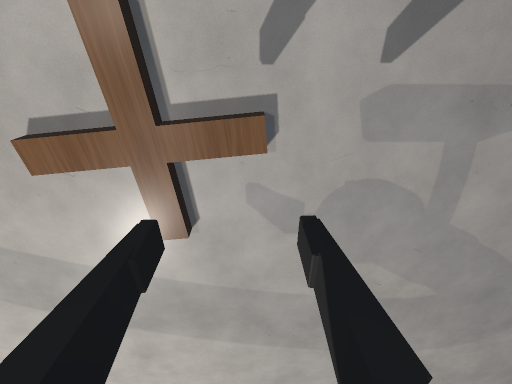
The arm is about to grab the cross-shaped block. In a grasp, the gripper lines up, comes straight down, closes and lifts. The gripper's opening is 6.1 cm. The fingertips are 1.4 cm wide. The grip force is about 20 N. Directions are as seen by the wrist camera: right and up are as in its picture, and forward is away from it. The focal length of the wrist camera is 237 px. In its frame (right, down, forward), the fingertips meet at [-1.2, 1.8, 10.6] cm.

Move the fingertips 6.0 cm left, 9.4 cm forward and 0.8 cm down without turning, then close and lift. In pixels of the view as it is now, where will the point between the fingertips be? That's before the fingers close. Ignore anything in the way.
[171, 222]

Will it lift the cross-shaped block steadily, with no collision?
Yes.
